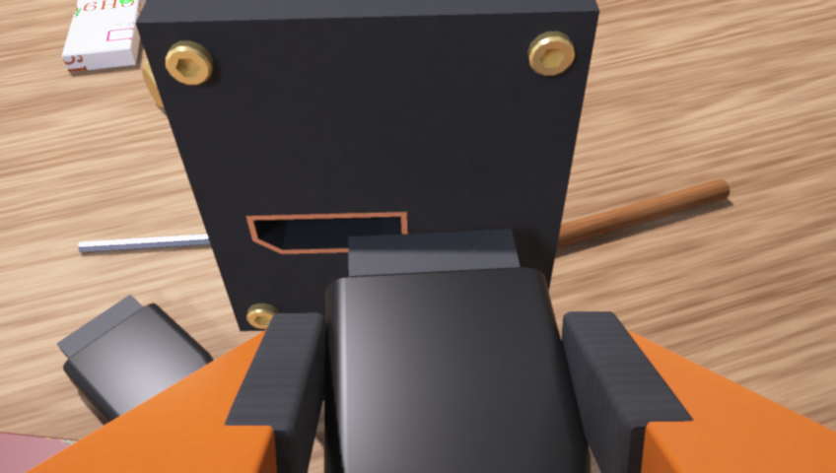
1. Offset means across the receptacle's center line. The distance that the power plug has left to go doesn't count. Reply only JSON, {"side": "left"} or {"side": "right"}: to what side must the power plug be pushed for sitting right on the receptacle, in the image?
{"side": "left"}
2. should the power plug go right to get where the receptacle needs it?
no
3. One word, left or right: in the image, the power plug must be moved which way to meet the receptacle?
left
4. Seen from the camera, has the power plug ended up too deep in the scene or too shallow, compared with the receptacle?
Too shallow
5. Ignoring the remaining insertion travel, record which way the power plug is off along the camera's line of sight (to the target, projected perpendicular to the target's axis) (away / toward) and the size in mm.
Toward, 7.8 mm
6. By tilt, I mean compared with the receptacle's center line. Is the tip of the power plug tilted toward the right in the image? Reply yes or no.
no
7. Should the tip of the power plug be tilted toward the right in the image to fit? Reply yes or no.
yes
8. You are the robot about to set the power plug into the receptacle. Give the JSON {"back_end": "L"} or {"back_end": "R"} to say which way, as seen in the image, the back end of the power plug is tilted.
{"back_end": "R"}
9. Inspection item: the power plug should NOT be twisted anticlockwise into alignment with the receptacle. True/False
False
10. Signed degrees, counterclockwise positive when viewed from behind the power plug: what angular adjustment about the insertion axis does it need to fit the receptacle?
+2
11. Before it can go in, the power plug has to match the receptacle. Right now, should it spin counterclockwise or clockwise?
counterclockwise
